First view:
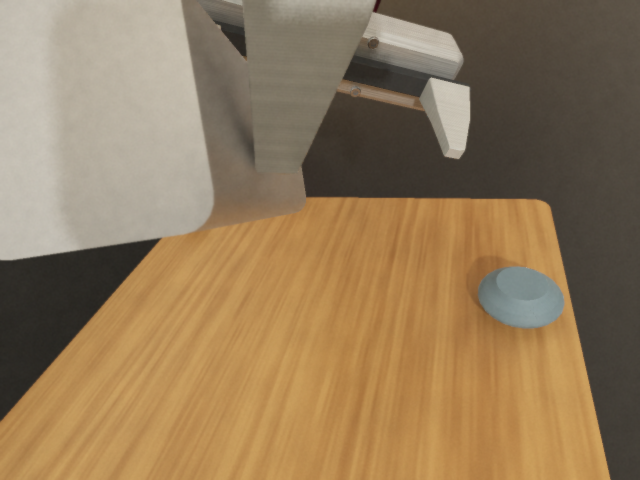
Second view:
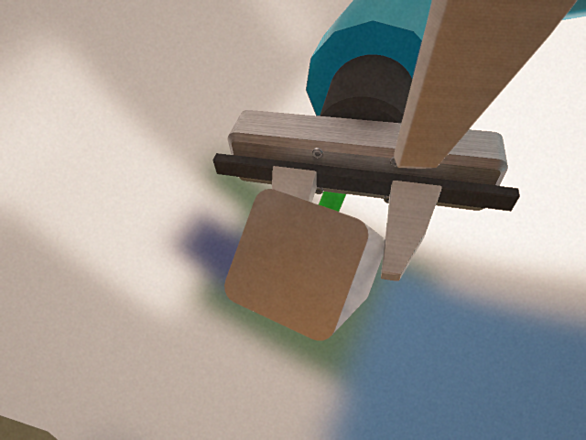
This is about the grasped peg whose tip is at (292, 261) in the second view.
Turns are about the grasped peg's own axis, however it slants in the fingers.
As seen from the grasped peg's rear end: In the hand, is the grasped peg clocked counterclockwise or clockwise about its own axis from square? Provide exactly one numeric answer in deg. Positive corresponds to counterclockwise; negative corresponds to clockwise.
12

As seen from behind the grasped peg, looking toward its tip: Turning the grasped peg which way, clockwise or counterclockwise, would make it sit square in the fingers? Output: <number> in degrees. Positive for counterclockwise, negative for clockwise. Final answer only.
-12

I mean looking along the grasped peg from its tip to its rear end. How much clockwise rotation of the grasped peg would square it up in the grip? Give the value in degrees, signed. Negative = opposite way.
-12
